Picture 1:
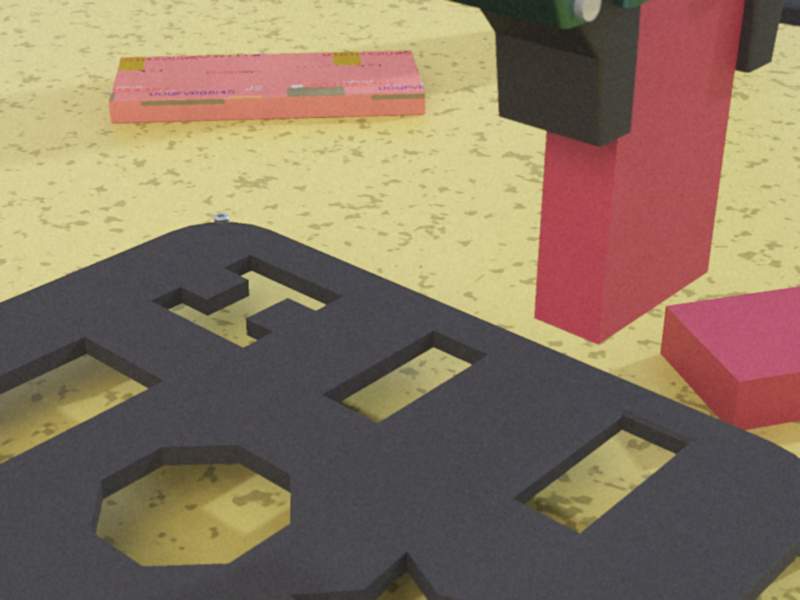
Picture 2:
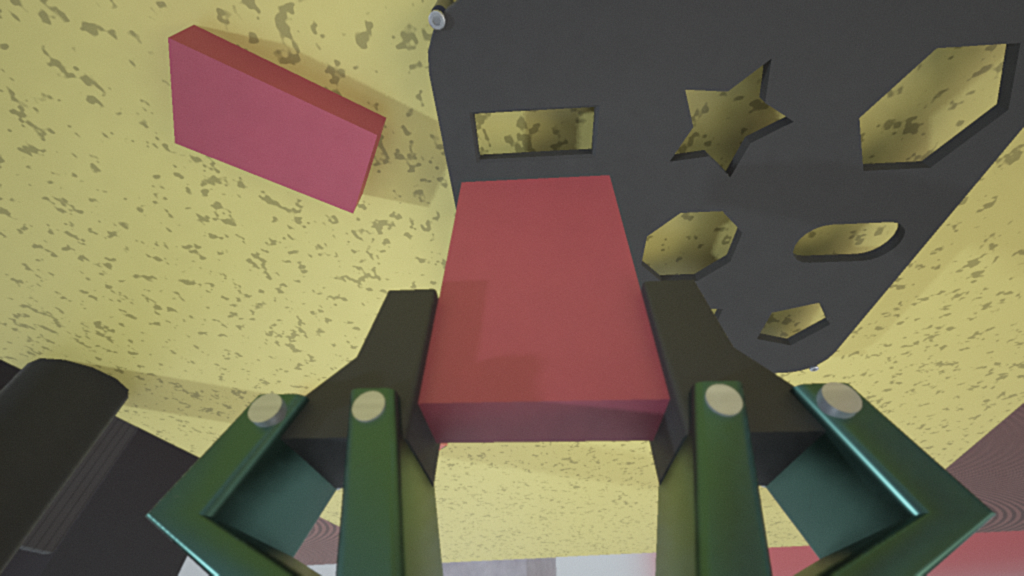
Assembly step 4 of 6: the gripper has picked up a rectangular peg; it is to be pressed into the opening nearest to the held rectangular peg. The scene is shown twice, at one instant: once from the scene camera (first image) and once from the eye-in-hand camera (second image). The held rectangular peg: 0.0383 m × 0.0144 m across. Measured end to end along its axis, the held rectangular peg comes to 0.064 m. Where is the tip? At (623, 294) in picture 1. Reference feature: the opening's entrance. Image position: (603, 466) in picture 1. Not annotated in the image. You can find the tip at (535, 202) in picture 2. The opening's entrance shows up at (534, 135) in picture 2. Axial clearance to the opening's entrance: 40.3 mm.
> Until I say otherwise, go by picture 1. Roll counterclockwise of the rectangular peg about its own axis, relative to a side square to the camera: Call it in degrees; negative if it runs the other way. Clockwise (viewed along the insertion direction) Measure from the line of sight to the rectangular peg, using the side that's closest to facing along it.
-31

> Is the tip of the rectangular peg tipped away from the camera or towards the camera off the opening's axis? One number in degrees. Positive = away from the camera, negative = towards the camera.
0

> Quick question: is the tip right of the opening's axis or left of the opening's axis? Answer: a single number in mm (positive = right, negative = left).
+0.7

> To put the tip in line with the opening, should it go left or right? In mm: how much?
Left, 0.7 mm

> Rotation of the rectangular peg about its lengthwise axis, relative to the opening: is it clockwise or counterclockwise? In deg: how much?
0°

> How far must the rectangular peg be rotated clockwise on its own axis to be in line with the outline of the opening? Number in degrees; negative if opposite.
0

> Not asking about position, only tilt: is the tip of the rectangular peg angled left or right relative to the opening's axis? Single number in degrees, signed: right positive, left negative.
0
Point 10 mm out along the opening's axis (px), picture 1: (607, 426)
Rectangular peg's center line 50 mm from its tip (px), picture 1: (649, 41)
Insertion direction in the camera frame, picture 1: [-0.01, 0.88, 0.48]
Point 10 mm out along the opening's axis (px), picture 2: (535, 150)
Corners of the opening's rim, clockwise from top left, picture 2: (472, 115), (596, 108), (592, 155), (479, 161)
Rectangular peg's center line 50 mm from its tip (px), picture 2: (540, 353)
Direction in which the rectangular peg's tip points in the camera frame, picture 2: [0.02, -0.72, 0.69]
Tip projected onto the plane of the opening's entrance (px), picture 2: (533, 134)
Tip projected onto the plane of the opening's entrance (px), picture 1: (606, 466)

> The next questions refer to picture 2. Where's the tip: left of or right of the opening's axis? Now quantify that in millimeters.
Left, 0.5 mm

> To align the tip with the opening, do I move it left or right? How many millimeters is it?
Right, 0.5 mm
